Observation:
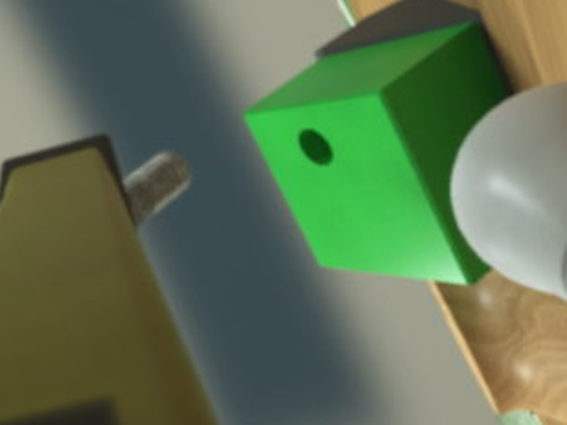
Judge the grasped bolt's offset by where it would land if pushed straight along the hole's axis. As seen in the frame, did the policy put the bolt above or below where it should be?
Above

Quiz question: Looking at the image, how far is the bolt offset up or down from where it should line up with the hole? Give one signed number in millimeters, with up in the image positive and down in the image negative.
+15 mm

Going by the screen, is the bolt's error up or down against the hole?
The error is up on the screen.

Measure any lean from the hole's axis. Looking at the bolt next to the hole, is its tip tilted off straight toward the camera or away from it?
Its tip is tilted off away from the camera.

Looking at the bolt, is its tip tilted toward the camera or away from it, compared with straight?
away

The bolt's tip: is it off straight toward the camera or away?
Away, by 21°.
